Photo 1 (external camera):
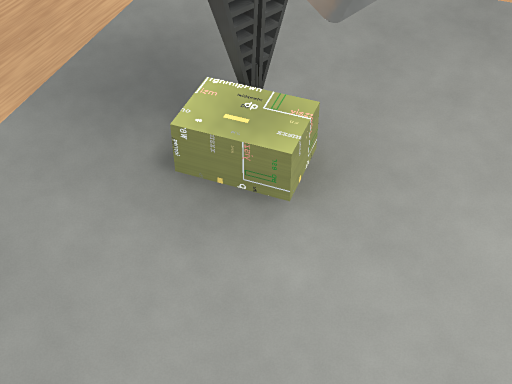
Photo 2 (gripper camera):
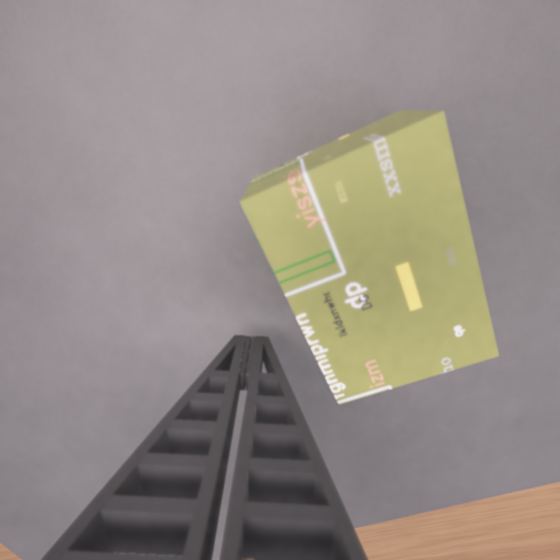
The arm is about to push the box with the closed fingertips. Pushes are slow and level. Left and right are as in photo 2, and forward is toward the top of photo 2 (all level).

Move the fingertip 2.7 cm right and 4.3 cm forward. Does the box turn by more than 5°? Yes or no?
Yes

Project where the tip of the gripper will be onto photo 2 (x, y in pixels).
(334, 229)

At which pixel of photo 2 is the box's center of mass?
(368, 261)

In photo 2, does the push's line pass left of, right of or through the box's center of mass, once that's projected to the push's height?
Left of it
